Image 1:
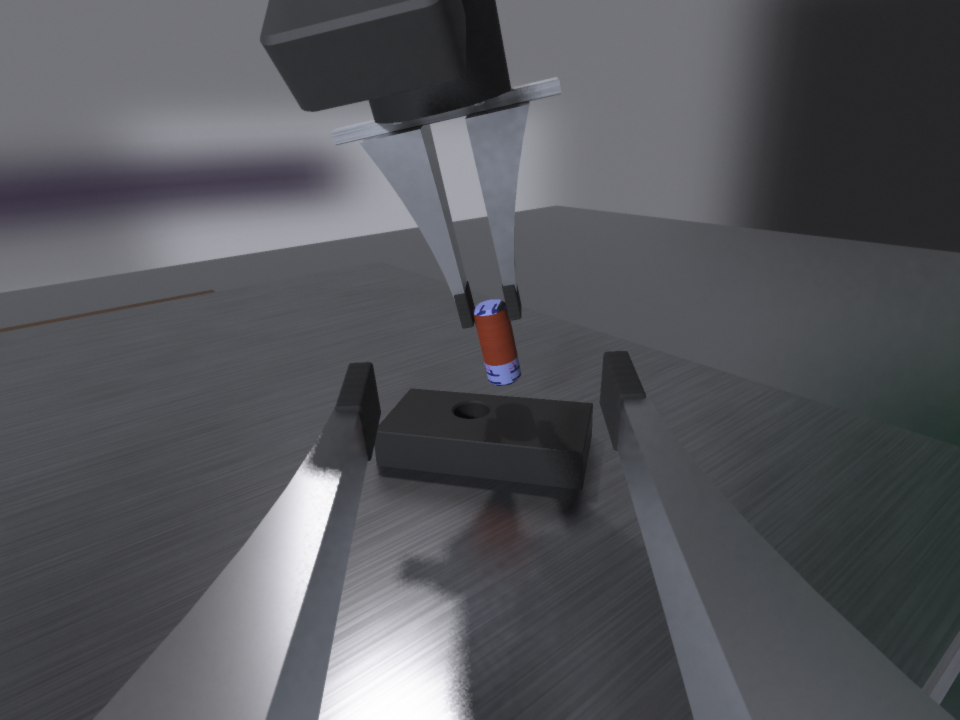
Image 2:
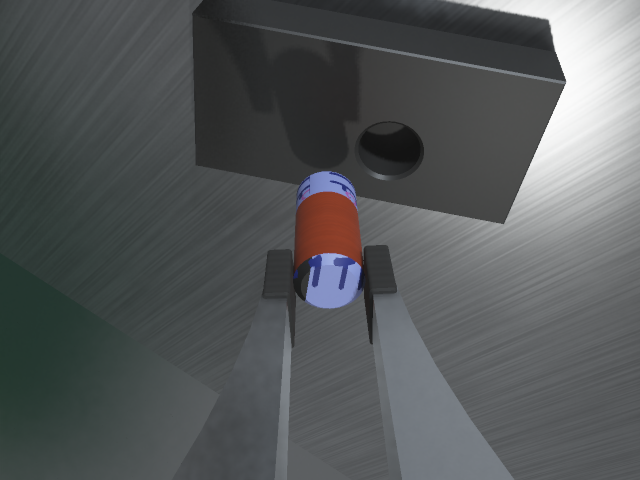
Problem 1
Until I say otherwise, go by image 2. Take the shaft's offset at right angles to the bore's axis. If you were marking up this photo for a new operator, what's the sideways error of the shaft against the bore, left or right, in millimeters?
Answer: Left, 17 mm
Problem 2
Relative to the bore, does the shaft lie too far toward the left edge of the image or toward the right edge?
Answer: It lies too far toward the left edge.
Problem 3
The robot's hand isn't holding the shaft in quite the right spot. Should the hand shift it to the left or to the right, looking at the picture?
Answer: It should shift it to the right.
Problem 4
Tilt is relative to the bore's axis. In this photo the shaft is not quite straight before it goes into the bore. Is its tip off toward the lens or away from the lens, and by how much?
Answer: Away from the lens, 6°
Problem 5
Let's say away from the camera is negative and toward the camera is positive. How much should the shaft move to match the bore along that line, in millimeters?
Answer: +9 mm
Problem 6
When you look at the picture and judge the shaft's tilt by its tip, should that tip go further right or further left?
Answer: The tip should go further right.
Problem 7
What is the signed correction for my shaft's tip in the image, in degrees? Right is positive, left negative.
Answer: 9°
